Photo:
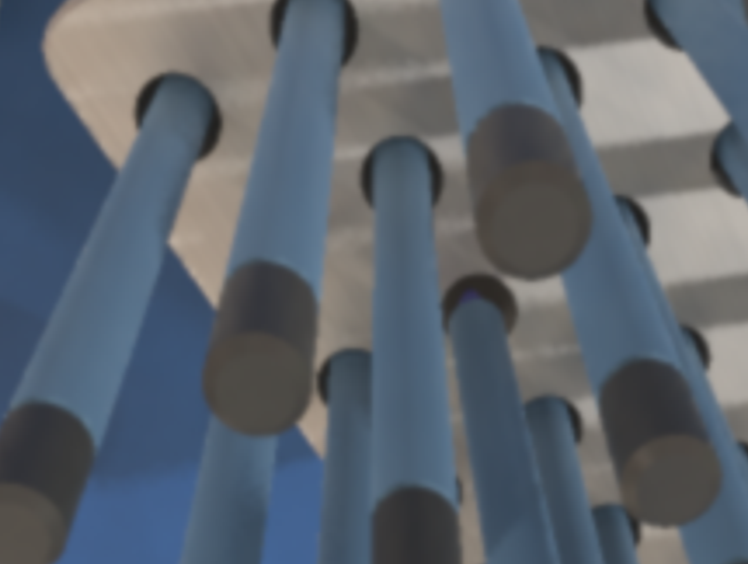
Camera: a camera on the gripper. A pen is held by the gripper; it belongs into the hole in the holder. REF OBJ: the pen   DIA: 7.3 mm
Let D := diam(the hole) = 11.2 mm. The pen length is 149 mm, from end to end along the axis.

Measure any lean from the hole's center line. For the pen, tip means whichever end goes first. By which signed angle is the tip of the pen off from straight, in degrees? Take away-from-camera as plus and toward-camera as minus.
-1.5°
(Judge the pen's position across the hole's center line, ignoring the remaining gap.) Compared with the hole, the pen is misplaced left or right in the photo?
Left
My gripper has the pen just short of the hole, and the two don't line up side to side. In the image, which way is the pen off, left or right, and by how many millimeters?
Left, 0.9 mm
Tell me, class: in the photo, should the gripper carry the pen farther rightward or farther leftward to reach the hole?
It should carry it farther rightward.
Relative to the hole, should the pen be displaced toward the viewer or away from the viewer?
Away from the viewer
